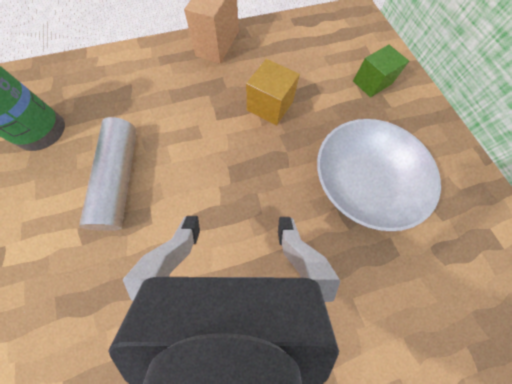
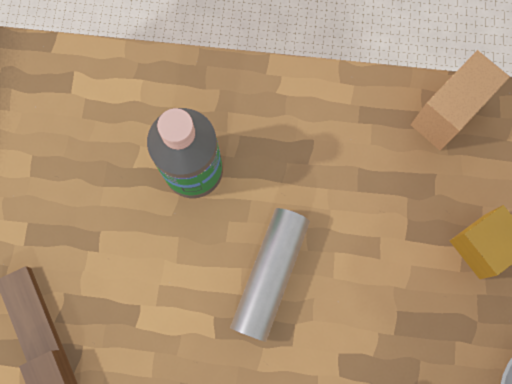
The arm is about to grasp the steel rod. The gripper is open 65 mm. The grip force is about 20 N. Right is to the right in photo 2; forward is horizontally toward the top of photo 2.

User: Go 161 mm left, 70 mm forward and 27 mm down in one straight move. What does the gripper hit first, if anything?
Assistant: Nothing
